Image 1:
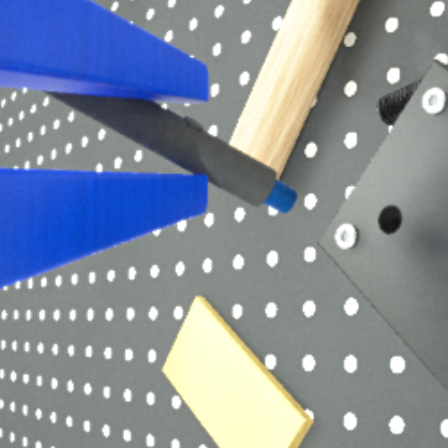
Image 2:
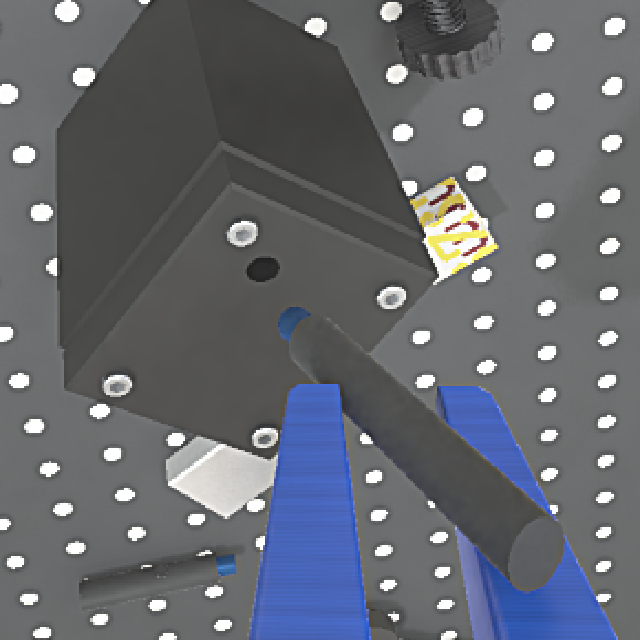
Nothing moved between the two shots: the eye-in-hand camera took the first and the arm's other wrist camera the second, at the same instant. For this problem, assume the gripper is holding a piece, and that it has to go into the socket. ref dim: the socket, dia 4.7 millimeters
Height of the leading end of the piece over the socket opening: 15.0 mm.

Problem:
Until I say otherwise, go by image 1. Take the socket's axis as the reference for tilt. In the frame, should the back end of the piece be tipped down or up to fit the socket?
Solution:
down
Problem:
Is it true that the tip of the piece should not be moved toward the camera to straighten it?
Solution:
Yes
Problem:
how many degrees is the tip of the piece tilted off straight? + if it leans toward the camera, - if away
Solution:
+21°
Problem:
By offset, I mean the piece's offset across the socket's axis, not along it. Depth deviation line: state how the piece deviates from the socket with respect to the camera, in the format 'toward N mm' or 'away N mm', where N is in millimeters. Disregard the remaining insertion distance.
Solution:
away 7.4 mm
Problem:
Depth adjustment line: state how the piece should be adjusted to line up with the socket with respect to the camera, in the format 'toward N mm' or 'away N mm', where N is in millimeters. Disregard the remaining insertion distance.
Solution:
toward 7.4 mm
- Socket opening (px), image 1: (390, 219)
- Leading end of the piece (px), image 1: (290, 202)
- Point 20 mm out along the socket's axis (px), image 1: (302, 199)
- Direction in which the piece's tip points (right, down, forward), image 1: [0.81, 0.45, 0.37]
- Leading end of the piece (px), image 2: (291, 321)
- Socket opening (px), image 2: (263, 269)
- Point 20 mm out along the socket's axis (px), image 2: (297, 400)
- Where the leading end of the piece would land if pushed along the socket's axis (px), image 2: (265, 228)
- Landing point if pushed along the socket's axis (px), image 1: (354, 216)
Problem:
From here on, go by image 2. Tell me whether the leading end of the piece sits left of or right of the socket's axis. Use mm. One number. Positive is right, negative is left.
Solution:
1.8
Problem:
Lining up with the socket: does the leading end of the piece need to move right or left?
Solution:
Left
